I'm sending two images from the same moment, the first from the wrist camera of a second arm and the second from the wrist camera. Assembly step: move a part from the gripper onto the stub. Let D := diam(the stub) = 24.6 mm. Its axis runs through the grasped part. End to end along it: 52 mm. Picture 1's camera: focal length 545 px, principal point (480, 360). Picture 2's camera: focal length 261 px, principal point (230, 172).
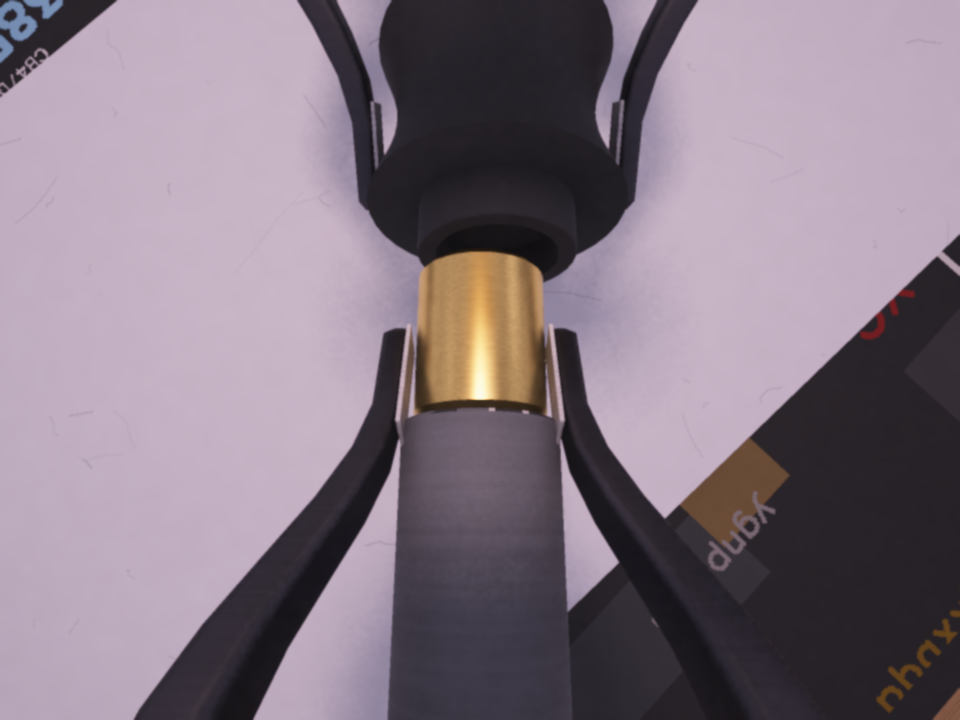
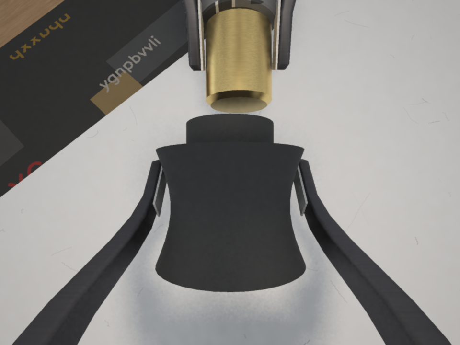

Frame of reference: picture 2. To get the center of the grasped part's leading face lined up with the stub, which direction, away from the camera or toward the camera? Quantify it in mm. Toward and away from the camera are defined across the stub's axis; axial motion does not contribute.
toward, 4.0 mm
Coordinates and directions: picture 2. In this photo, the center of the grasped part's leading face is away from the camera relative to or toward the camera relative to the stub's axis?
away
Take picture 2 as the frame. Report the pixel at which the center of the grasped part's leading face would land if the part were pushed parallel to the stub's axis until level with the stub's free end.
(229, 108)
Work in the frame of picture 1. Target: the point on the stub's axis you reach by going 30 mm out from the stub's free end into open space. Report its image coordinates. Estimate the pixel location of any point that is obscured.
(481, 149)
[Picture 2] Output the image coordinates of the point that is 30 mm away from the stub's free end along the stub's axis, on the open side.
(239, 186)
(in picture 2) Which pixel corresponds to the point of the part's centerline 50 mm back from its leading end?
(230, 254)
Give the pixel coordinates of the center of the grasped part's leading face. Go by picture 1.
(496, 257)
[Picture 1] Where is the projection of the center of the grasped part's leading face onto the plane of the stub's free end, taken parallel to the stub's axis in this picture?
(497, 282)
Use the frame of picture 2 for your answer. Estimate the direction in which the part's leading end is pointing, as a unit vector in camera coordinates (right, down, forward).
[-0.01, -1.00, 0.03]
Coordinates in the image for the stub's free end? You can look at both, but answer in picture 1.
(480, 274)
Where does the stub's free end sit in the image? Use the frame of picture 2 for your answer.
(238, 105)
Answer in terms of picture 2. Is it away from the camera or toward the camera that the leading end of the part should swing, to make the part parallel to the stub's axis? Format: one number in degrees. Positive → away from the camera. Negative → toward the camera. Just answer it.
0
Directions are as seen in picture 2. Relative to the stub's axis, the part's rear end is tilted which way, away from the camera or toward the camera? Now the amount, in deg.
0°
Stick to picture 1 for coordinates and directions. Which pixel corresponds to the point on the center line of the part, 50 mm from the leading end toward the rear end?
(495, 70)
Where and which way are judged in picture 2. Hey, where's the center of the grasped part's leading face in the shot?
(229, 124)
